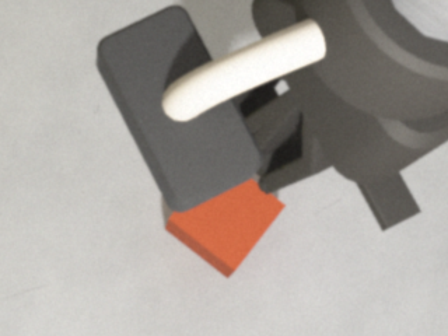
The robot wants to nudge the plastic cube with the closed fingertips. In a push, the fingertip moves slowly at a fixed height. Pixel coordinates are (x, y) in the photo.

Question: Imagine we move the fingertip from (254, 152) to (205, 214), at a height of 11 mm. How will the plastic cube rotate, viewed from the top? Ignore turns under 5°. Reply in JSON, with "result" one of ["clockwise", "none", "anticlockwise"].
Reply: {"result": "anticlockwise"}
